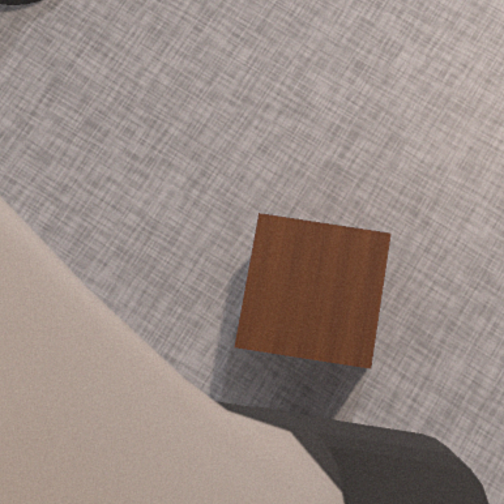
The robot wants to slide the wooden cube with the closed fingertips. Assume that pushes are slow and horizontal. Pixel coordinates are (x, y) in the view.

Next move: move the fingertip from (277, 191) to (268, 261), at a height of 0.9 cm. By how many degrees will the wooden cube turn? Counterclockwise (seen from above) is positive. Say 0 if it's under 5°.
19
